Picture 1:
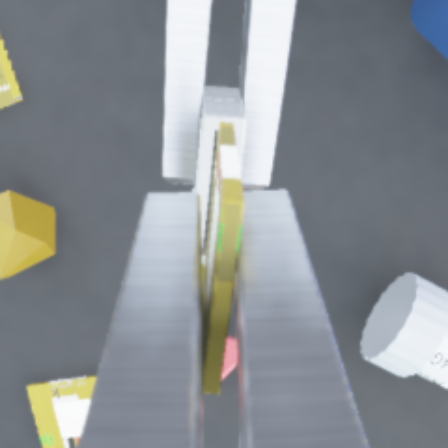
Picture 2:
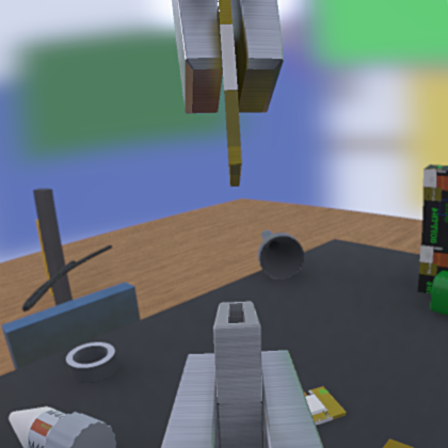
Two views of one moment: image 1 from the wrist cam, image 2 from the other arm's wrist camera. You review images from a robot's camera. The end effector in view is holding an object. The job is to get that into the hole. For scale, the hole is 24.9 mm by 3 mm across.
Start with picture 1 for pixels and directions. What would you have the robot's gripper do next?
Move the object 8.9 mm to the far side. Then slide it straight in.
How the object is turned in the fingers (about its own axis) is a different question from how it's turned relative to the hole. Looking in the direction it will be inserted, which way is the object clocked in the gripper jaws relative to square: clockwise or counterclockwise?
Clockwise
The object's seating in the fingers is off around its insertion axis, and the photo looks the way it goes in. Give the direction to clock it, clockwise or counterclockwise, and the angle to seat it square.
counterclockwise, 6.8°
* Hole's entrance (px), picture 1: (216, 195)
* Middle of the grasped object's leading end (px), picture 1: (218, 199)
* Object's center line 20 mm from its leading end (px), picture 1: (220, 257)
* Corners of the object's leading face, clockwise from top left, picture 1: (218, 120), (233, 122), (217, 272), (203, 271)
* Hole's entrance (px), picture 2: (236, 311)
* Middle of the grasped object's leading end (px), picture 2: (235, 177)
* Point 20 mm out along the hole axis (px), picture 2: (231, 212)
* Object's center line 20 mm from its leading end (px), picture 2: (228, 75)
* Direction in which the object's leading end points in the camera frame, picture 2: [0.05, 1.00, 0.05]
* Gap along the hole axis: 25.6 mm
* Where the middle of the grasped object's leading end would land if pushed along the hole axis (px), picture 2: (241, 319)
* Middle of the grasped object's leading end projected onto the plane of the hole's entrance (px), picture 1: (216, 149)
